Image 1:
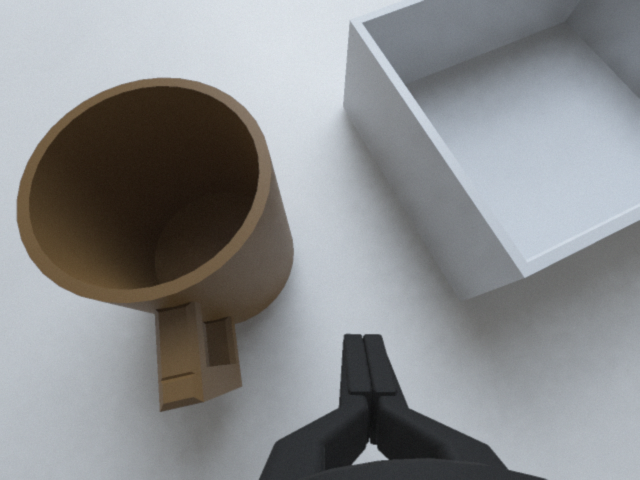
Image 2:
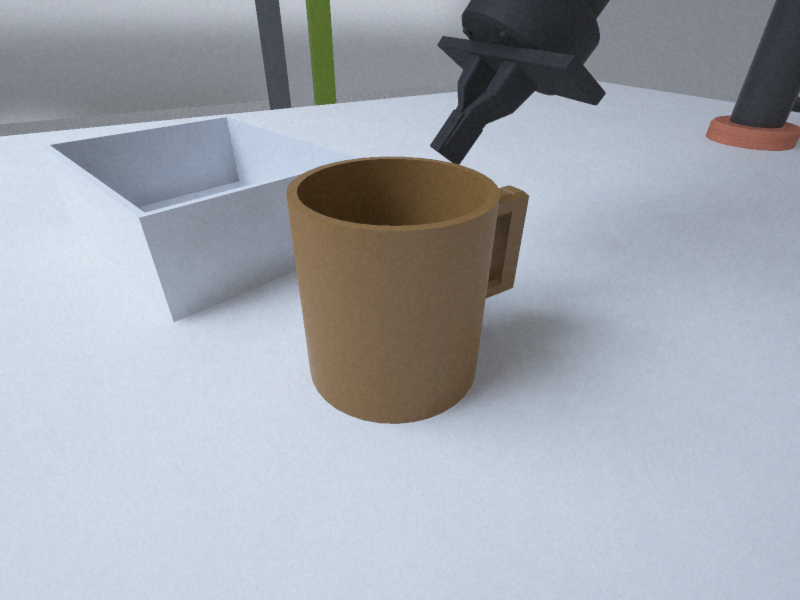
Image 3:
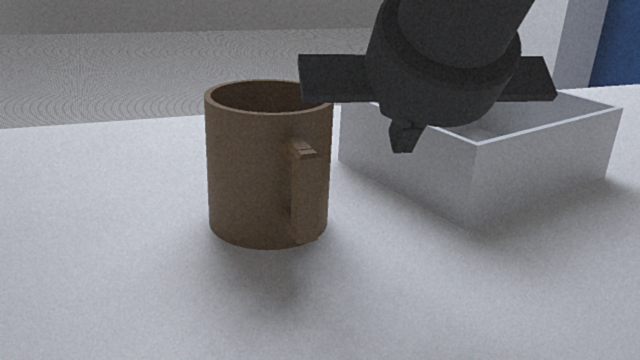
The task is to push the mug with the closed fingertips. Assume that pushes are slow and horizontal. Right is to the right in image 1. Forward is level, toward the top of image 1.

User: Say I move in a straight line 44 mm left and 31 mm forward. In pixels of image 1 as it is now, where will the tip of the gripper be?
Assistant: (214, 248)

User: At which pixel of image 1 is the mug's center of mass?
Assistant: (201, 244)

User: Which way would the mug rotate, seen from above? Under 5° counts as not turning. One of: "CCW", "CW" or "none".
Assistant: none
